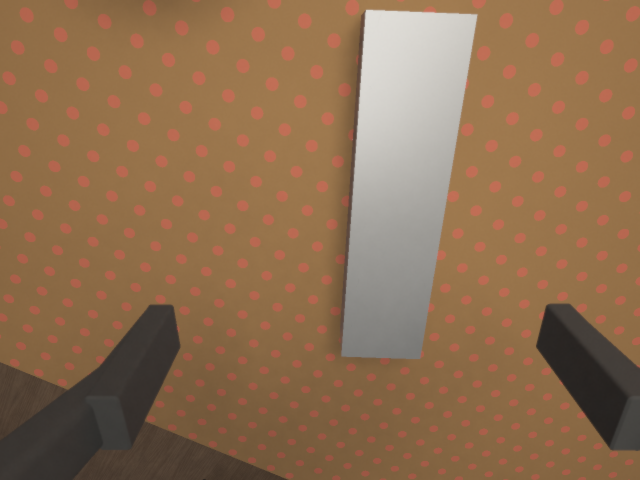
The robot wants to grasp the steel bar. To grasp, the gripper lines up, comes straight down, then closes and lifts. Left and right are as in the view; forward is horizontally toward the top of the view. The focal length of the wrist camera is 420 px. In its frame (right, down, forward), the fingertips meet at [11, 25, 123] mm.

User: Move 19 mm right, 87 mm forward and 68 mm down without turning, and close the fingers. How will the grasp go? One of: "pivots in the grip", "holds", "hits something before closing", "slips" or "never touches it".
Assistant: pivots in the grip

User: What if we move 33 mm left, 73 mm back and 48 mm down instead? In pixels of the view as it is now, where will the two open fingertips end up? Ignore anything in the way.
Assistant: [160, 394] and [386, 394]

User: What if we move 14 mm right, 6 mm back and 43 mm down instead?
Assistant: [249, 275] and [519, 274]
